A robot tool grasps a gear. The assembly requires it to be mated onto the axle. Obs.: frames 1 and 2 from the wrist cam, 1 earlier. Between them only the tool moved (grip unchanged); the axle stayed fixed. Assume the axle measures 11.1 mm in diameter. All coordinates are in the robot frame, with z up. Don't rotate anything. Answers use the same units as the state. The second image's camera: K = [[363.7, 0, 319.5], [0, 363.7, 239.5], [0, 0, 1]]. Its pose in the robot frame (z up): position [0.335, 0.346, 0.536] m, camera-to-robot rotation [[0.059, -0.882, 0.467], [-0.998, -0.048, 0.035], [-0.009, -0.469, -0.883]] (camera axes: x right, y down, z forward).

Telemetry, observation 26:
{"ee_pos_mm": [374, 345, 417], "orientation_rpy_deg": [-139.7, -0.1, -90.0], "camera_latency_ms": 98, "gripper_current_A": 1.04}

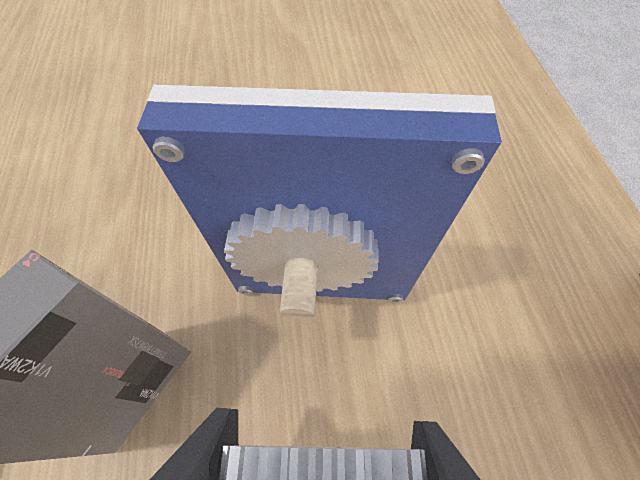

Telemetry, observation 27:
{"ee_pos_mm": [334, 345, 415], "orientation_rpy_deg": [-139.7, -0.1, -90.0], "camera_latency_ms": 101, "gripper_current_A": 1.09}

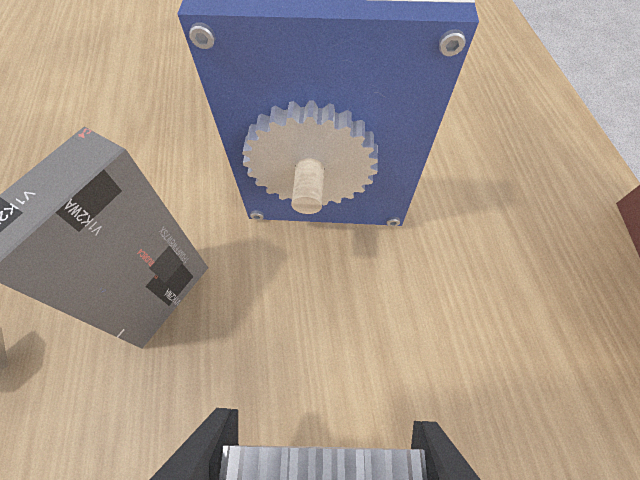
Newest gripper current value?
1.09 A

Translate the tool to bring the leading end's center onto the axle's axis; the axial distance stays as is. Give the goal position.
[334, 355, 415]

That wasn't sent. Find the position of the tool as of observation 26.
[374, 345, 417]
